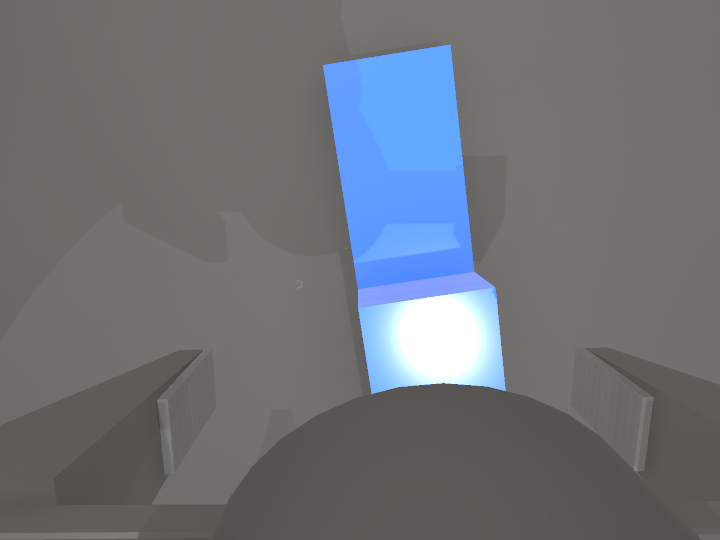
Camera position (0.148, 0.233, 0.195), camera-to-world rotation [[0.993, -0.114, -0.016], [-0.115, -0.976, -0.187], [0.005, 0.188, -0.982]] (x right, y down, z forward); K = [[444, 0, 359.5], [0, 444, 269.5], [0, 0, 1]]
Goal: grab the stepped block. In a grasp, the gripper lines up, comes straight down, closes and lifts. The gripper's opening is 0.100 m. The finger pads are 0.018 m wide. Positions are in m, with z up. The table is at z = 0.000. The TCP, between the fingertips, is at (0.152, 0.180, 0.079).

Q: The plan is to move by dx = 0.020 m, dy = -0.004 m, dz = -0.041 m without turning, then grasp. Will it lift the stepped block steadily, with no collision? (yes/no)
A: yes

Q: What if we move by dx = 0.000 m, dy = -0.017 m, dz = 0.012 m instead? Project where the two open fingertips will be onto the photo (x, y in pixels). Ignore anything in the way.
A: (211, 459) and (596, 457)

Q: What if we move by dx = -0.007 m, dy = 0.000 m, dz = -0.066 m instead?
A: (247, 313) and (482, 312)
